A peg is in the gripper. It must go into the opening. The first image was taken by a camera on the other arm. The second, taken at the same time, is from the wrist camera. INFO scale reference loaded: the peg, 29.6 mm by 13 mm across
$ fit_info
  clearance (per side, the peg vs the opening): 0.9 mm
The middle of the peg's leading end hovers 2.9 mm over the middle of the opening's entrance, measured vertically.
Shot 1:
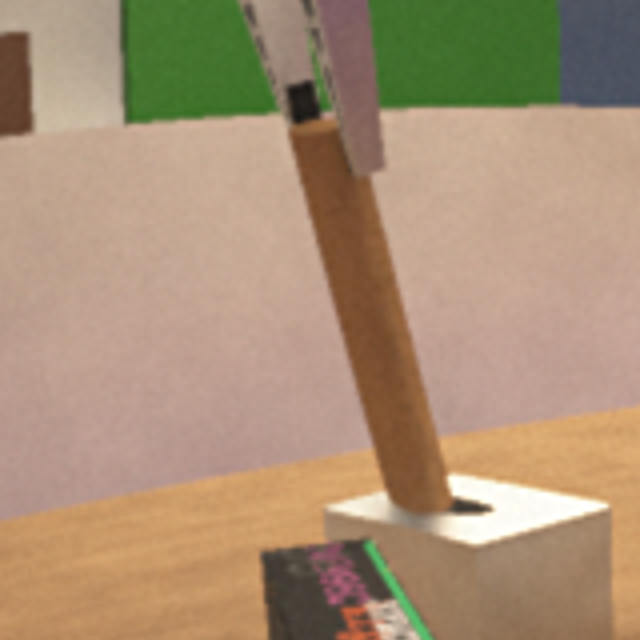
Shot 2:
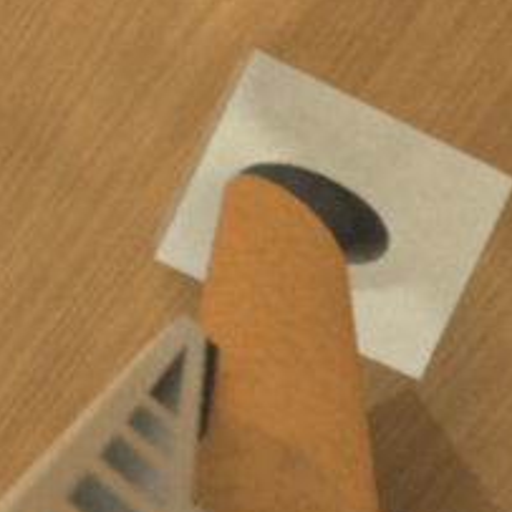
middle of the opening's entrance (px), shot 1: [446, 504]
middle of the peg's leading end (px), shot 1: [419, 495]
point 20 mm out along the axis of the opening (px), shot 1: [442, 421]
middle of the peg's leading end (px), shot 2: [286, 235]
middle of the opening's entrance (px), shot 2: [312, 214]
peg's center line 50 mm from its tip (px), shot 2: [284, 352]
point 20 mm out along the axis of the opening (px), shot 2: [329, 224]
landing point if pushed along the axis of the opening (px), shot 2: [285, 234]
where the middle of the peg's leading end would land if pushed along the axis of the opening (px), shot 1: [420, 506]
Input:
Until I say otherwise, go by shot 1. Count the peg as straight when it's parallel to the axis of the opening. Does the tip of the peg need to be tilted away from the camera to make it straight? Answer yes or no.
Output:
no
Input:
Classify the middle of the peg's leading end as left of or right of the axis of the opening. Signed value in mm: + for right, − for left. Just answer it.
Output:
-6.2
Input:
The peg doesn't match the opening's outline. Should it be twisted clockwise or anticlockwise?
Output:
anticlockwise
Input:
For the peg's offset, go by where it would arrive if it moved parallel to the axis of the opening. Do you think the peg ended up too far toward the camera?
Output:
Yes
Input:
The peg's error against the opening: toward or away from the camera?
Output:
Toward
